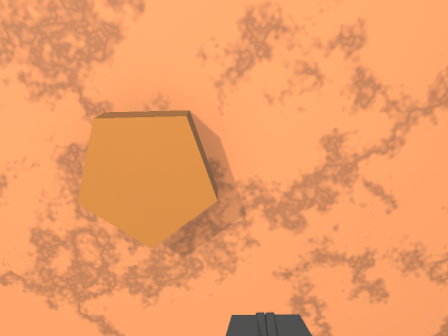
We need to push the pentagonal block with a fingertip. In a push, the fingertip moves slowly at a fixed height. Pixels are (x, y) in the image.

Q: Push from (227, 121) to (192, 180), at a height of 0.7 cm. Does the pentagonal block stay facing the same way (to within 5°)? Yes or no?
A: No
